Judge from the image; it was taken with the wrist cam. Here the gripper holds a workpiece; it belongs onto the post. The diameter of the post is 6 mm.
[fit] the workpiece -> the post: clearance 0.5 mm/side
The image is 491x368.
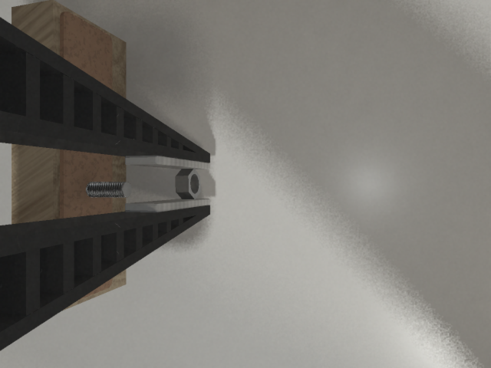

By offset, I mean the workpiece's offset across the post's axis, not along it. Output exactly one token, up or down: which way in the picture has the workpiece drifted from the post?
up
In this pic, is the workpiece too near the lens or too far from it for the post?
Too far
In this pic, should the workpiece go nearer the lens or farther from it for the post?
Nearer
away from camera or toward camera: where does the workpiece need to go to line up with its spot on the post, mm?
toward camera, 2.1 mm
